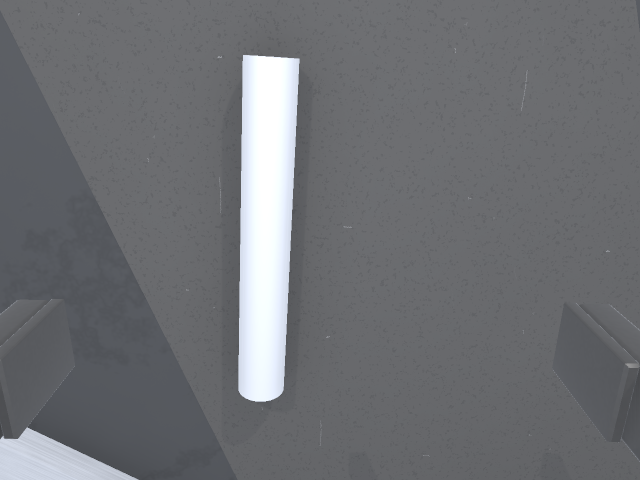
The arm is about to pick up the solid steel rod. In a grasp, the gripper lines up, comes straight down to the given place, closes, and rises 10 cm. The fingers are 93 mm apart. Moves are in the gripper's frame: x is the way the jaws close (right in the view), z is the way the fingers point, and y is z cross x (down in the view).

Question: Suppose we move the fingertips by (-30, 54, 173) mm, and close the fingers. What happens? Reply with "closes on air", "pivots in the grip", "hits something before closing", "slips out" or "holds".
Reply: holds

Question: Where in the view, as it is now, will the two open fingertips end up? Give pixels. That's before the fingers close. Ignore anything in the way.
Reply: (173, 259) and (346, 260)

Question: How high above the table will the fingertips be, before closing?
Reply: 9 mm
